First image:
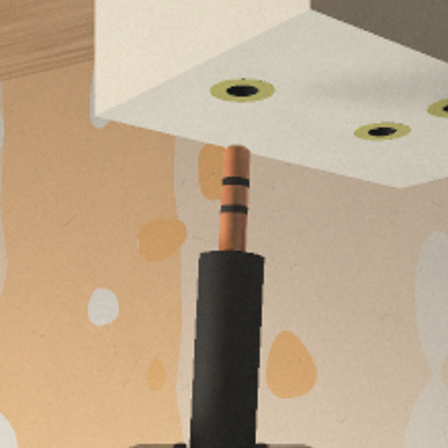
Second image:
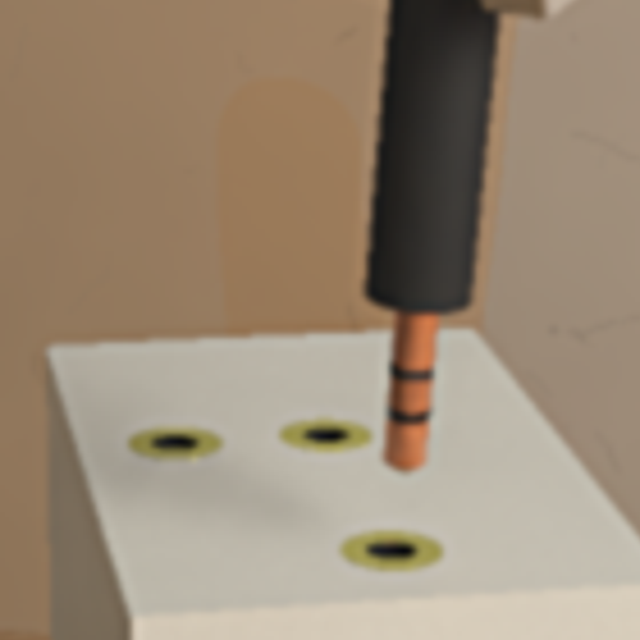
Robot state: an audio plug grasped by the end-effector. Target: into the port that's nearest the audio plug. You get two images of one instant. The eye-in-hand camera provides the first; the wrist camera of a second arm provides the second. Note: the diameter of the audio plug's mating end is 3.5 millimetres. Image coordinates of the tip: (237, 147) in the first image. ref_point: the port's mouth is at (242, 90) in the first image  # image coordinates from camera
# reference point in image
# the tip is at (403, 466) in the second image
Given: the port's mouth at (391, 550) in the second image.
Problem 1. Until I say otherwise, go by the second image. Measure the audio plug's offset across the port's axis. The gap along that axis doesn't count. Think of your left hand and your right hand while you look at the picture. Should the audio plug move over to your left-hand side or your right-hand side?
It should move over to the left-hand side.

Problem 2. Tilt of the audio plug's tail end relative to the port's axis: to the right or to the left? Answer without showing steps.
Right

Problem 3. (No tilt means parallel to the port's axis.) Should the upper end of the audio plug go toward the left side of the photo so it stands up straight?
Yes

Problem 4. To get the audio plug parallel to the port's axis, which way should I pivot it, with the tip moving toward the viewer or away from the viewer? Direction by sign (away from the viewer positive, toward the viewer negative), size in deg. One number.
-2

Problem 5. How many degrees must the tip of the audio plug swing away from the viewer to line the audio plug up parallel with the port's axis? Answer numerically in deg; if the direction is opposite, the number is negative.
-2

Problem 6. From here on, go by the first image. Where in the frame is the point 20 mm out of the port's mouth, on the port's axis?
(242, 246)

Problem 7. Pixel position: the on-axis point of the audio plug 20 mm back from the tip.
(229, 303)

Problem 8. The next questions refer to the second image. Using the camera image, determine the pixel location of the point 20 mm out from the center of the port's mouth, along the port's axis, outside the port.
(400, 309)

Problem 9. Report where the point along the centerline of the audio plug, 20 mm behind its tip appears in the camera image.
(424, 222)

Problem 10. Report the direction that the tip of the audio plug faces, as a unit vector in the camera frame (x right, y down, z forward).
[-0.13, 0.88, 0.45]

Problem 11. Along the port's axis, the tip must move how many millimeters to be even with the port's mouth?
7.2 mm

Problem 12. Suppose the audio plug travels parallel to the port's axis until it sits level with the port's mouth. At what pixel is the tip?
(400, 551)

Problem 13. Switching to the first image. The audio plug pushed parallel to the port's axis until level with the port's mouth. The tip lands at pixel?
(237, 91)

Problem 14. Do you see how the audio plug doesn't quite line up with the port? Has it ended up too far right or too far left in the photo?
It's ended up too far left.

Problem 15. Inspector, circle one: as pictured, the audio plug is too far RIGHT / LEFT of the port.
Left

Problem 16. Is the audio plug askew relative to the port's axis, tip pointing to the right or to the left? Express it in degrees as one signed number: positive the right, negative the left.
3

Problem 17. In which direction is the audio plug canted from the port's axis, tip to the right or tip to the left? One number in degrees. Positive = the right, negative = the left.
3
